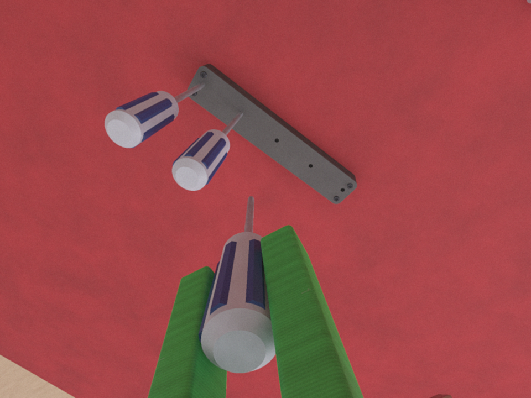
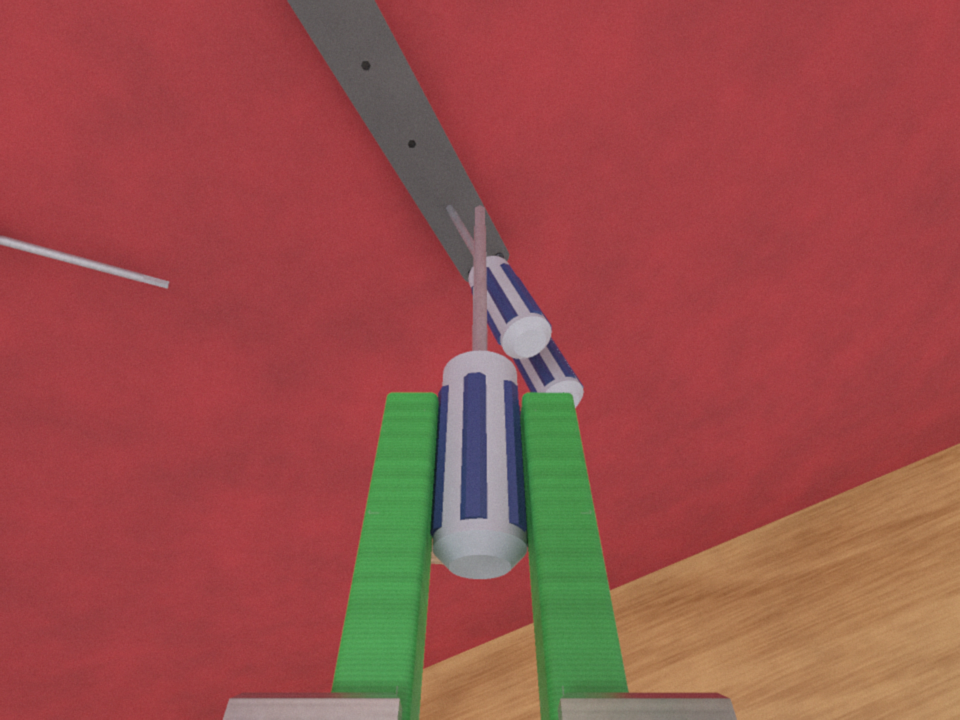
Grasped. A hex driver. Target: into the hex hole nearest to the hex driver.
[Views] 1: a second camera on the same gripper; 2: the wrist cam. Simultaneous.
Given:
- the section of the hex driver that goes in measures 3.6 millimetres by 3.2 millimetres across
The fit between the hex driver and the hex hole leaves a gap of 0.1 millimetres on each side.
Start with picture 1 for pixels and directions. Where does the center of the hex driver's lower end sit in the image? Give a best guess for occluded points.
(251, 198)
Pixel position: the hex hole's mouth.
(276, 140)
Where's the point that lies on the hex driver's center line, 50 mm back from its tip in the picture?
(248, 232)
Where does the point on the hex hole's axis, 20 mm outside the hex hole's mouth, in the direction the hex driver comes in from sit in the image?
(273, 149)
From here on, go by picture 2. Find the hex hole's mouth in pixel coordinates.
(411, 144)
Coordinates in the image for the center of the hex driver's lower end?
(479, 209)
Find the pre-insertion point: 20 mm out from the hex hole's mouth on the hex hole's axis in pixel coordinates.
(421, 159)
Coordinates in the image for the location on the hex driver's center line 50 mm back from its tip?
(479, 317)
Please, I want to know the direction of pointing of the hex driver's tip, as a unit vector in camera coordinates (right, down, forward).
[0.00, -0.74, 0.67]
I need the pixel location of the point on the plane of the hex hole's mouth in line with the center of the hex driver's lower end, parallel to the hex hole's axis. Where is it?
(427, 134)
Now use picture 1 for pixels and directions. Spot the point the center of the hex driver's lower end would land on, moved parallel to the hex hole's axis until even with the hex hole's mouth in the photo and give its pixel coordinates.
(270, 147)
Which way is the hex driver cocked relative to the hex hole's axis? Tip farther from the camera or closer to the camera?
farther
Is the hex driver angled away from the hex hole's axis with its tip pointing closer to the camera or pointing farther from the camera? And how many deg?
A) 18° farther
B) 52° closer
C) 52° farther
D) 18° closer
A
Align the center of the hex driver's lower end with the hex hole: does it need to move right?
yes
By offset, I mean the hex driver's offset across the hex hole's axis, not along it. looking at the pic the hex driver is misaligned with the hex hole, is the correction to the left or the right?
to the right
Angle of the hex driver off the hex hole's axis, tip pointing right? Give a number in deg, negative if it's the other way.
-5
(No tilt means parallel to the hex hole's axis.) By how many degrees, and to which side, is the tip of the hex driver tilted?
5° to the left
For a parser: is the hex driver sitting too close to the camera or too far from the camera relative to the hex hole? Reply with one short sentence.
It is too far from the camera.
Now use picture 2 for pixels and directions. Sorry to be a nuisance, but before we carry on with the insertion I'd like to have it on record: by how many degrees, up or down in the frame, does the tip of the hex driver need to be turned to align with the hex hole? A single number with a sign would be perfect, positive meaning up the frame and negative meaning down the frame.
-8°
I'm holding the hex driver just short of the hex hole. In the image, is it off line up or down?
up
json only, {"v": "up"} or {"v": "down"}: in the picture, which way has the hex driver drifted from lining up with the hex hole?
{"v": "up"}
